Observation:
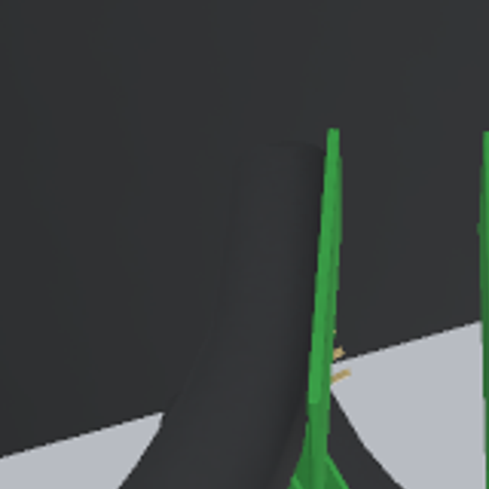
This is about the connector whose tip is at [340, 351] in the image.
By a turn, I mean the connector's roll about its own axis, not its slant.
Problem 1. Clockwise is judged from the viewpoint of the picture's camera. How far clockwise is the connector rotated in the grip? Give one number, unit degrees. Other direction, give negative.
+14.5

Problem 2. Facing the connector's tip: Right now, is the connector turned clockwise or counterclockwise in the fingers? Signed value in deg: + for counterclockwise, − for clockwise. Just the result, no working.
-14.5
